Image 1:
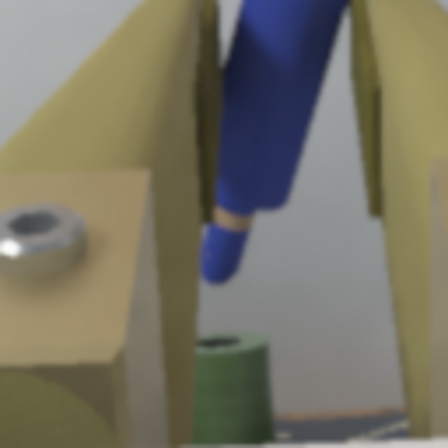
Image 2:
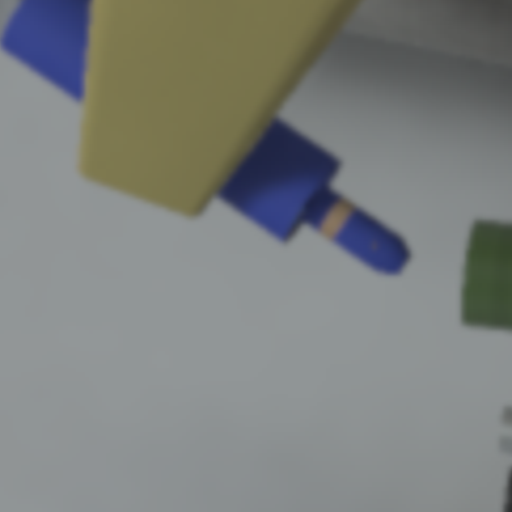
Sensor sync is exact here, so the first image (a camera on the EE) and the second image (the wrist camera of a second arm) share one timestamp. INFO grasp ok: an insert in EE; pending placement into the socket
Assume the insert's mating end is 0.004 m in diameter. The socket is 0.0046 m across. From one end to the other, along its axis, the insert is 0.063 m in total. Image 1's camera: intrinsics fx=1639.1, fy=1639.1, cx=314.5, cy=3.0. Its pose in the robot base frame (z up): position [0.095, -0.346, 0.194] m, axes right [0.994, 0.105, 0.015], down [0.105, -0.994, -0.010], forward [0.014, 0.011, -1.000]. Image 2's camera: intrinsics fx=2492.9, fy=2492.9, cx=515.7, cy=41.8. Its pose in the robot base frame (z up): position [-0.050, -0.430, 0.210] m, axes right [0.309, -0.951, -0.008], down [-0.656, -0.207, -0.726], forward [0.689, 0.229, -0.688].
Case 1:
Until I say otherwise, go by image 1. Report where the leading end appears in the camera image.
(214, 278)
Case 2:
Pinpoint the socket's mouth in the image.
(218, 342)
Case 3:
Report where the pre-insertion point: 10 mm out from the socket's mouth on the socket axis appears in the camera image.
(212, 237)
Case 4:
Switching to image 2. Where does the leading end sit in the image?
(405, 265)
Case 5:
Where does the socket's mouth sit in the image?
(470, 272)
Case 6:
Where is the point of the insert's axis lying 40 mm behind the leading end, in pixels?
(50, 22)
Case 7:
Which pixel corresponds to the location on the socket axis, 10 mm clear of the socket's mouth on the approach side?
(363, 260)
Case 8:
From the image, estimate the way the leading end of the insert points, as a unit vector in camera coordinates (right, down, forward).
[0.83, 0.56, -0.08]
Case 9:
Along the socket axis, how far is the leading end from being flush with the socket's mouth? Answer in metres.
0.0061 m
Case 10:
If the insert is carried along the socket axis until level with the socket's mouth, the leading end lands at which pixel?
(470, 272)
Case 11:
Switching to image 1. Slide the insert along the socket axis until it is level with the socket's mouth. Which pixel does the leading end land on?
(218, 342)
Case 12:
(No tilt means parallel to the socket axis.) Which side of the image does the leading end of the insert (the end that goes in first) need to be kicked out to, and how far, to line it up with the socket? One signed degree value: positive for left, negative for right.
-16.8°
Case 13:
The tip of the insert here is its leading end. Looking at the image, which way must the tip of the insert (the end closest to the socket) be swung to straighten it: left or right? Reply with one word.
right
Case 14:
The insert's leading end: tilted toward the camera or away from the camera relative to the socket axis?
Away
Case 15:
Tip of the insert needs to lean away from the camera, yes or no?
No
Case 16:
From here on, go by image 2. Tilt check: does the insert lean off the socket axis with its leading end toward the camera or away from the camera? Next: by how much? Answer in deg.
Away, 4.4°
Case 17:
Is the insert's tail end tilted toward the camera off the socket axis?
Yes
